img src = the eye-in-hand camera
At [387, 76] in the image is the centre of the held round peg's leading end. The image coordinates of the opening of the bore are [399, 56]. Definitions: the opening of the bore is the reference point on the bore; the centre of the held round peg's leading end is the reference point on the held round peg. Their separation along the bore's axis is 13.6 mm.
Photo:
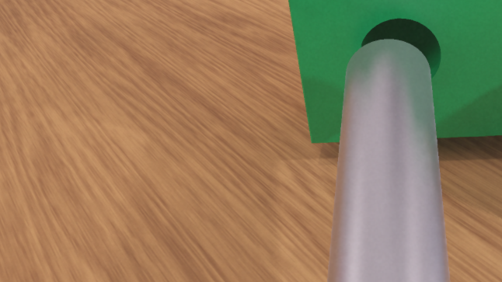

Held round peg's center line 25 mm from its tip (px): [388, 120]
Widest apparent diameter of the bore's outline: 82 px
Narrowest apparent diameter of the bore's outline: 74 px
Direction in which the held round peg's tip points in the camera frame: [0.06, -0.64, 0.77]
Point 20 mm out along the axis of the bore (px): [398, 82]
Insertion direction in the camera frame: [0.11, -0.55, 0.83]
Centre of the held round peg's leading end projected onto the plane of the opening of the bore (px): [389, 58]
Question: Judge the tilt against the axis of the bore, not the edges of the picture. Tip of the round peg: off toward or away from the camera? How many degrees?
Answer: Toward, 6°
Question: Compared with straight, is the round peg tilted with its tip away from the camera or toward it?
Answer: It's tilted with its tip toward the camera.
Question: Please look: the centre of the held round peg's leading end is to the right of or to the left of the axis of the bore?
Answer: Left
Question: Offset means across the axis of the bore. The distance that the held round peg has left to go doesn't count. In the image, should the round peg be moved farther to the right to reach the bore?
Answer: Yes
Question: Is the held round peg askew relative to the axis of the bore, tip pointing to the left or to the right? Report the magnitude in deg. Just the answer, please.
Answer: 2° left
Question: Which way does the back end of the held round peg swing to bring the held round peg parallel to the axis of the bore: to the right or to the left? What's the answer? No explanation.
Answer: Left
